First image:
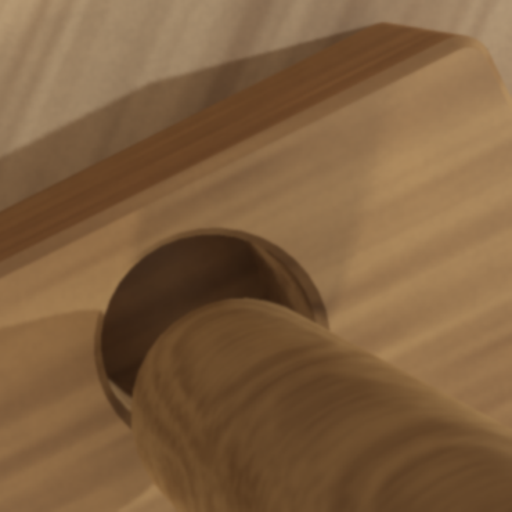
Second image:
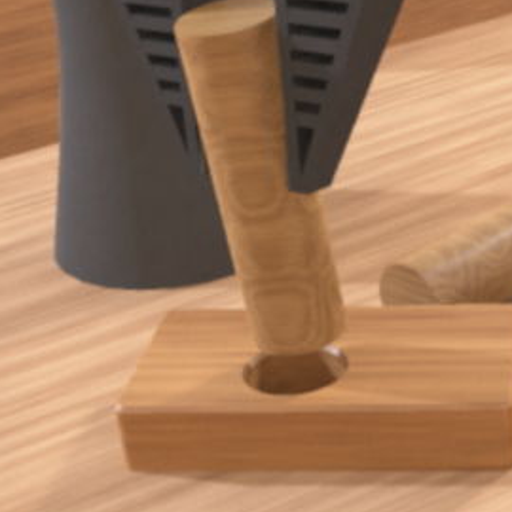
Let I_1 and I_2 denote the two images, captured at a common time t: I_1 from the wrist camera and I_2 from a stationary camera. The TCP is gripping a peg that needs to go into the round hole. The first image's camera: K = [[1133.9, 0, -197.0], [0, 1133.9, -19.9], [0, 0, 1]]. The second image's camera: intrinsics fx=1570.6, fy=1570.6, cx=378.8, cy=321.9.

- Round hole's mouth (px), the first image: (212, 344)
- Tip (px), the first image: (243, 413)
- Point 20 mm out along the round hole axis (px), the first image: (287, 422)
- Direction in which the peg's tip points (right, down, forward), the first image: [-0.05, 0.03, 1.00]
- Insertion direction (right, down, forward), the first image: [0.00, -0.05, 1.00]
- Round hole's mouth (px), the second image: (295, 368)
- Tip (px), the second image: (300, 329)
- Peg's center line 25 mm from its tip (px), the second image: (279, 241)
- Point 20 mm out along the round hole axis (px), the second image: (285, 297)
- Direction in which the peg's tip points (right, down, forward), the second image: [0.17, 0.85, 0.50]
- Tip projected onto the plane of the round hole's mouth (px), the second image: (304, 361)
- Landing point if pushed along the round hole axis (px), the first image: (212, 378)
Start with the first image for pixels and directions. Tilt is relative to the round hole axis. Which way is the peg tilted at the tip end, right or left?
Left
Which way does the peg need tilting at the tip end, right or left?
Right
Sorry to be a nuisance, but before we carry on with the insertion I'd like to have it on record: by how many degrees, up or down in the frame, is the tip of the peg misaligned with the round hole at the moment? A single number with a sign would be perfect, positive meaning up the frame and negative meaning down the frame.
-4.8°
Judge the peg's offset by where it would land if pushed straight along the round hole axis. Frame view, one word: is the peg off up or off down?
down
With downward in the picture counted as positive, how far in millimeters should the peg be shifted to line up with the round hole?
-4 mm
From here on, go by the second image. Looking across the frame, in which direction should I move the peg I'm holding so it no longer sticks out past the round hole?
To the left.
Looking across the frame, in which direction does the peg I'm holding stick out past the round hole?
To the right.
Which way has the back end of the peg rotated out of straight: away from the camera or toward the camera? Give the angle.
Toward the camera, 1.9°
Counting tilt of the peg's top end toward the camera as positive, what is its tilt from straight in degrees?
1.9°
